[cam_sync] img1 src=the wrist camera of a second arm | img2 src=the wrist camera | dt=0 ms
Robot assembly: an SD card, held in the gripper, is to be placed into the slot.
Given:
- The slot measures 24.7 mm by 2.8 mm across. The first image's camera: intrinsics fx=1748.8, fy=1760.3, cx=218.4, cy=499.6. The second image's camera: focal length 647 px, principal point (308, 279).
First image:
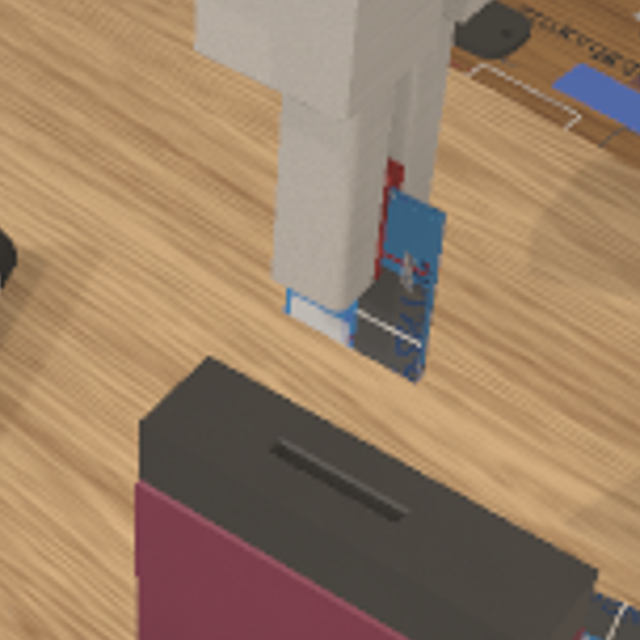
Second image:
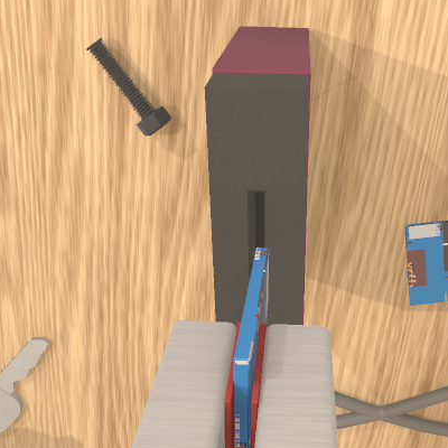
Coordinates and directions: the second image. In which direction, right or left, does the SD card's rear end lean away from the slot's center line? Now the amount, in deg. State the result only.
Left, 1 degree

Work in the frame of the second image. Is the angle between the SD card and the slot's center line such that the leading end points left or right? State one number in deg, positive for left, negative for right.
-1

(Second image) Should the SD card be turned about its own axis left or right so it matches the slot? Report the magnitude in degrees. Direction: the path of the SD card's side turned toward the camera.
Left, 1 degree

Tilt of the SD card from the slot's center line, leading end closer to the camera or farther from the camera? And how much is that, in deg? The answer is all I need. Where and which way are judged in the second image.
0 degrees

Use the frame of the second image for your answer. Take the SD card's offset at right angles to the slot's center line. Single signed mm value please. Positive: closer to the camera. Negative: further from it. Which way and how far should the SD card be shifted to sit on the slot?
-2
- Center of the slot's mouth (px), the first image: (337, 480)
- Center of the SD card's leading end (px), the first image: (353, 344)
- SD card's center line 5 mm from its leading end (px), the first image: (355, 320)
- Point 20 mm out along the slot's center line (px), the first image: (347, 395)
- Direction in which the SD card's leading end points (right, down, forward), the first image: [-0.01, 0.63, 0.78]
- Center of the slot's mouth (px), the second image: (257, 247)
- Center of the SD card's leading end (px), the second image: (261, 310)
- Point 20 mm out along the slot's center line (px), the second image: (251, 294)
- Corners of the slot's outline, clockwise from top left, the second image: (250, 192), (264, 193), (264, 298), (252, 297)
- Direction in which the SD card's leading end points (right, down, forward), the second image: [0.02, -0.47, 0.88]
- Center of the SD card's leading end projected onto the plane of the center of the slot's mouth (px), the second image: (269, 241)
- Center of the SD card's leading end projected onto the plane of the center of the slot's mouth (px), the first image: (337, 466)
